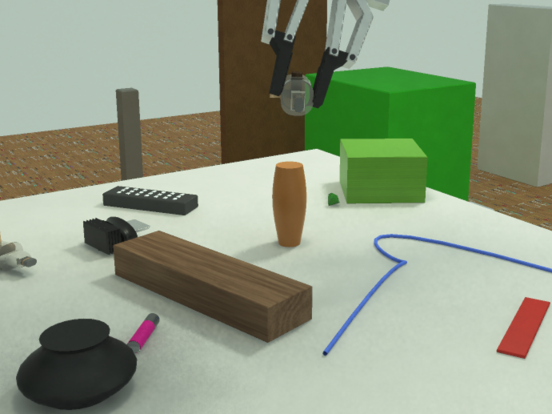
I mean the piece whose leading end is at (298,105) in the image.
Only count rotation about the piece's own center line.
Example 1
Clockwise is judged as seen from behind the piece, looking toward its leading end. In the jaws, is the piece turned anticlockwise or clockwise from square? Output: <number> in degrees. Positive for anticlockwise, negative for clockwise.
-15
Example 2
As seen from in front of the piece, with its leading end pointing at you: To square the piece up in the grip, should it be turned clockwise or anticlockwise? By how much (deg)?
clockwise, 15 deg
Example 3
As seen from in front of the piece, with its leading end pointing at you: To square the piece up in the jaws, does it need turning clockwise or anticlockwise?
clockwise
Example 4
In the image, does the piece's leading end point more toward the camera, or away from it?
toward
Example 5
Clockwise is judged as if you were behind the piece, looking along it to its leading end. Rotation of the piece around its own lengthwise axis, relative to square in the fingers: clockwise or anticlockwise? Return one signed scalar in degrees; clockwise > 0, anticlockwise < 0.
+15
